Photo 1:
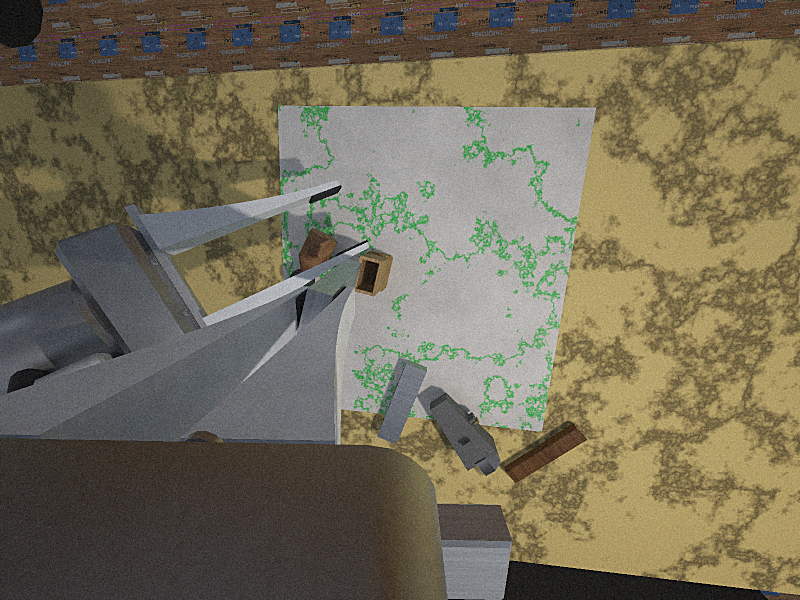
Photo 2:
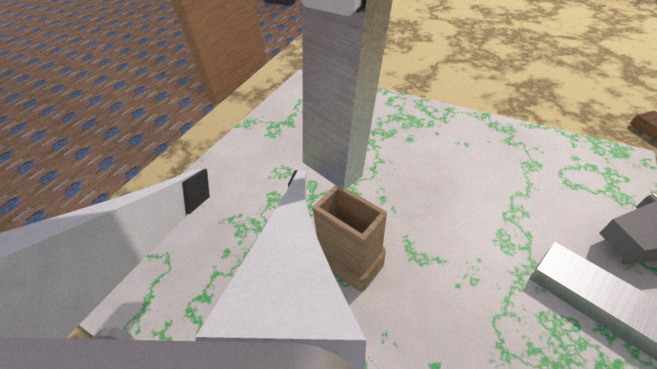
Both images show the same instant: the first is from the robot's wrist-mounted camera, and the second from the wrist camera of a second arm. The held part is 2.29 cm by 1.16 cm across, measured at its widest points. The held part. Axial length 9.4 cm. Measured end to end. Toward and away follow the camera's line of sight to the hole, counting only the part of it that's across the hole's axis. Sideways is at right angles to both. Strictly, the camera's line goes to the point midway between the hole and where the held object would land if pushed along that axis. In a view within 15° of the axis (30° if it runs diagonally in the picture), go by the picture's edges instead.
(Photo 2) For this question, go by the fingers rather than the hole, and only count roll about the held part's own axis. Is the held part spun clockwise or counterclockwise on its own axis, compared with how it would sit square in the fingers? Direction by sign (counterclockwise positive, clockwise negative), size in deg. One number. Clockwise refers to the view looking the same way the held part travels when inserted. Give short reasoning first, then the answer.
Across its tip, its midline runs from (312, 156) to (353, 183)
Square in the fingers, that would run from (307, 160) to (357, 179)
So it's rolled about 17° clockwise
=> -17
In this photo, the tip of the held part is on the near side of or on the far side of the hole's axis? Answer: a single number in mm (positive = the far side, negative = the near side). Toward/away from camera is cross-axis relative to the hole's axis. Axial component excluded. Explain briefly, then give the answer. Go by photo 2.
Photo 2: tip at (332, 169), hole at (349, 209)
Photo 1: tip at (350, 275), hole at (367, 276)
Let g be the gap along the axis, d the offset away from photo 2's camera, and s the offset to the right in photo 2
s ≈ -6.9 mm
In photo 2 it looks 16.5 mm out along the axis: 0.61 g + 0.79 d + 0.03 s = 16.5
In photo 1 it looks 10.5 mm out along the axis: 0.26 g - 0.96 d + 0.07 s = 10.5
Solving: g = 31.2 mm, d = -3.0 mm
=> -3.0
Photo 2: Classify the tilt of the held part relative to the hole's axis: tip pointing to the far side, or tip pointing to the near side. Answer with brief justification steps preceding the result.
If it were straight, the held part would be seen about 45° from end-on
It's seen about 48° from end-on
Its back end leans 48 - 45 = 3° to the far side, so its tip points to the near side
=> near side
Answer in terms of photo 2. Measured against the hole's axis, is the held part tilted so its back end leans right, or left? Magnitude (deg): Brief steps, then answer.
Tip at (332, 169)
50 mm back along its center line: (341, 47)
If it were straight, that would be at (324, 52)
The difference has a component of 18.0 px right
At about 3.31 px/mm, that's 18.0 / 3.31 = 5.4 mm
Its back end leans asin(5.4 / 50) = 6° that way, so its tip points left
=> 6 degrees right
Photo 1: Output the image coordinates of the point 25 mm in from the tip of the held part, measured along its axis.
(343, 282)
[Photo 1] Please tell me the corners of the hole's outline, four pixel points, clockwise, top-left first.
(362, 259), (378, 263), (372, 292), (355, 288)
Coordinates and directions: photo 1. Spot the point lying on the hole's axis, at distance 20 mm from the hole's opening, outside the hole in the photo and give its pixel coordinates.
(361, 279)
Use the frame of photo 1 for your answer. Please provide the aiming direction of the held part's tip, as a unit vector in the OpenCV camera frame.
[0.01, -0.28, 0.96]
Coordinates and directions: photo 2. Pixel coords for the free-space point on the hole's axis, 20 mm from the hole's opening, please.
(348, 181)
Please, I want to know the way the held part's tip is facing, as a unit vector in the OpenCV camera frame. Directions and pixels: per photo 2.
[-0.05, 0.71, 0.70]
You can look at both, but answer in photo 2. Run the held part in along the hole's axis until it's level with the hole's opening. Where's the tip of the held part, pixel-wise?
(335, 215)
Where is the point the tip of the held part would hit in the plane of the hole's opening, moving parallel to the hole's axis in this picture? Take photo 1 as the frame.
(360, 270)
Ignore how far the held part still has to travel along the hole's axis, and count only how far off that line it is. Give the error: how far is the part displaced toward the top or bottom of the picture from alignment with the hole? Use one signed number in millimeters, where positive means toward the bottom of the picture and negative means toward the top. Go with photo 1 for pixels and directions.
-7.0 mm
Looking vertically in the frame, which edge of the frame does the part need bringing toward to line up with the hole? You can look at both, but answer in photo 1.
The bottom edge
